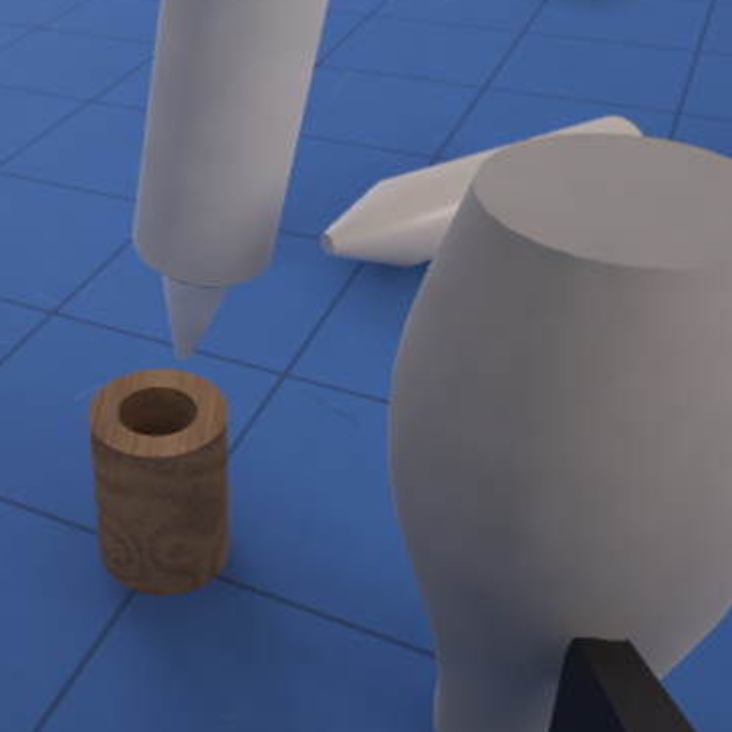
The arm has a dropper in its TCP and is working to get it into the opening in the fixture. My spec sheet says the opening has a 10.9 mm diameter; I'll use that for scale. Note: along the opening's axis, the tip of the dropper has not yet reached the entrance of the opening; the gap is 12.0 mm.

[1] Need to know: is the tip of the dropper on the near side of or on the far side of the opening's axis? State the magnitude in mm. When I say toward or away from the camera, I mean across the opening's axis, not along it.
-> near side, 3.9 mm
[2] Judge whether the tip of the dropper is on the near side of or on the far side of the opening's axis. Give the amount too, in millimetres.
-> near side, 3.9 mm
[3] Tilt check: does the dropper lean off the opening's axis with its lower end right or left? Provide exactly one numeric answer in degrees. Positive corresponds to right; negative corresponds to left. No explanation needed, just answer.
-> -8
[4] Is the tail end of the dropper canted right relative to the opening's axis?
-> yes
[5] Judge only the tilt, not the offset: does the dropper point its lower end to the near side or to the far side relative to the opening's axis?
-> far side
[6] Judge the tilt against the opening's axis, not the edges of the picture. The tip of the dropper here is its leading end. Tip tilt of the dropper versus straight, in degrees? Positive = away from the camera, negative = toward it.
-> +7°
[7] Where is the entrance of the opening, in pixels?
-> [157, 410]
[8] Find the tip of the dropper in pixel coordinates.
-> [182, 354]
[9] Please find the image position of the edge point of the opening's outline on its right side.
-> [197, 409]
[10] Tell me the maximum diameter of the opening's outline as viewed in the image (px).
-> 80 px
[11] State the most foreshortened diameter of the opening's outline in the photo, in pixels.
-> 49 px
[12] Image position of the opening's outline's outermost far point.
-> [156, 386]
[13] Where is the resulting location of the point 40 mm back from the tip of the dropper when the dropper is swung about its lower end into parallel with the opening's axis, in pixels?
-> [173, 54]
